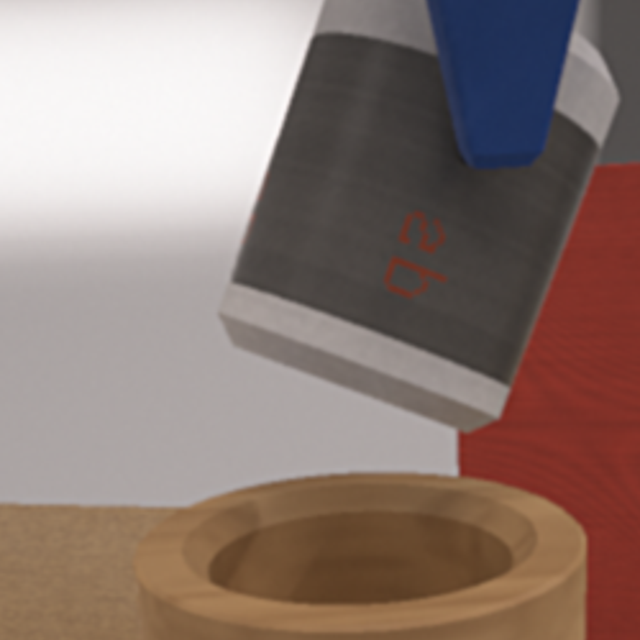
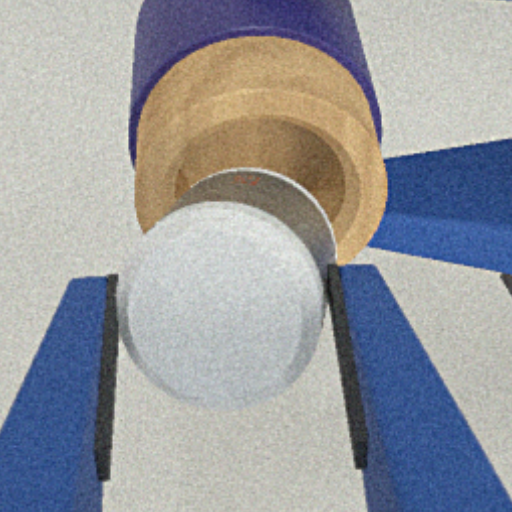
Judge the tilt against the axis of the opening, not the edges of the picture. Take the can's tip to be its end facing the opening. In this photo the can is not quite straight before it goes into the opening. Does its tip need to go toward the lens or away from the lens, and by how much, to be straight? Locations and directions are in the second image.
Toward the lens, 25°
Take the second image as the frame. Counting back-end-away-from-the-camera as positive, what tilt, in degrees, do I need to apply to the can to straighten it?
25 degrees
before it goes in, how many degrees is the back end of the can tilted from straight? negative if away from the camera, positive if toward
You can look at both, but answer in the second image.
+25°
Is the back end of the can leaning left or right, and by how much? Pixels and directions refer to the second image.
Left, 9°
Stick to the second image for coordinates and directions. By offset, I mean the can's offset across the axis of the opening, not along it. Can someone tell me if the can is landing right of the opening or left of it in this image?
It's landing left of it.
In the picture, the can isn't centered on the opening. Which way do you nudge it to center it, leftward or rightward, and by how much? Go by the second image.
Rightward, 2 mm
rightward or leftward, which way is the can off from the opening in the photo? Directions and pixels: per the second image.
leftward
